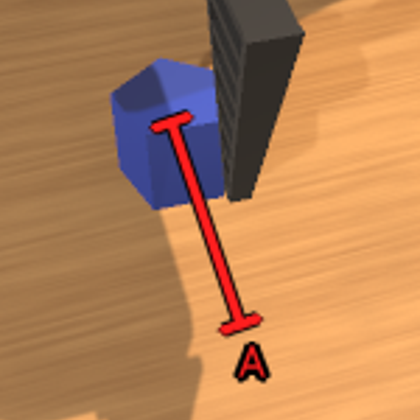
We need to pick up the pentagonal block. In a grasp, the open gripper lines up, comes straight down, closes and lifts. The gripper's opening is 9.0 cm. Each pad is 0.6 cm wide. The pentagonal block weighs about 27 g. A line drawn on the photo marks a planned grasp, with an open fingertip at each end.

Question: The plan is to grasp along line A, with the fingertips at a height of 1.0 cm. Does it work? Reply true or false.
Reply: false
